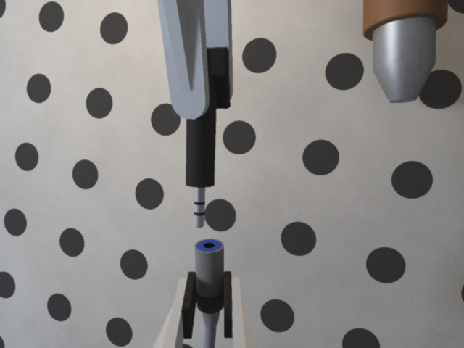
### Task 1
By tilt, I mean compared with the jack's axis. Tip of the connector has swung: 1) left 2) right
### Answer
1
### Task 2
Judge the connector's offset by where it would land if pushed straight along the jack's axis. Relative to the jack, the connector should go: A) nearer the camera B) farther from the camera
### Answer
A
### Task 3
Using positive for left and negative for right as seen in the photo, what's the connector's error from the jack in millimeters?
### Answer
+3.1 mm
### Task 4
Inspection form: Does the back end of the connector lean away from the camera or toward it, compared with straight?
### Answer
The back end leans 6° away from the camera.
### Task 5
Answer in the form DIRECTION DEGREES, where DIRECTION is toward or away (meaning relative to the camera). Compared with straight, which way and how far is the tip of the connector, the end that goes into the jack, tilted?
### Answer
toward 6
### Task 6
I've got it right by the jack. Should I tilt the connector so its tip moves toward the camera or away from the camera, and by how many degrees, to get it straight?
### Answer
Tip away from the camera, 6°
